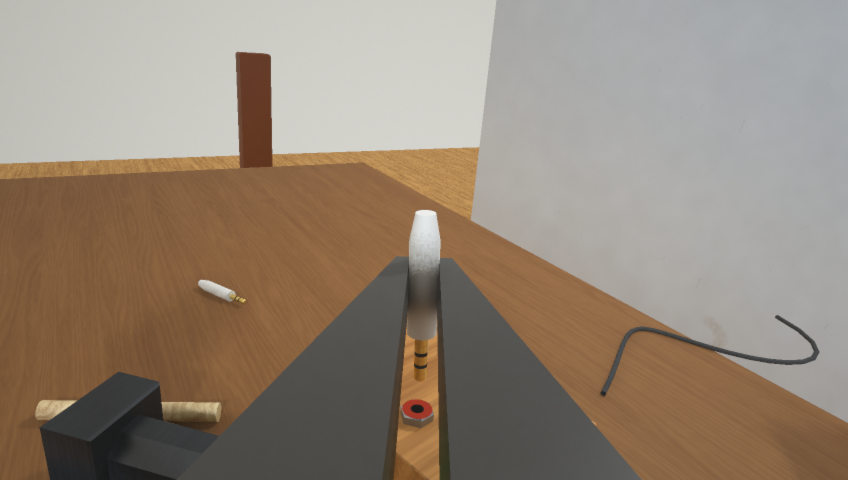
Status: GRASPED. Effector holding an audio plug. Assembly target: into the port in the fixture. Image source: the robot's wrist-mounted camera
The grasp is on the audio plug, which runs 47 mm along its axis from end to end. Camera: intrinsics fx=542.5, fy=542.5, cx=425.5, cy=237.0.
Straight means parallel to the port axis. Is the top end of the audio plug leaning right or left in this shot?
Left.
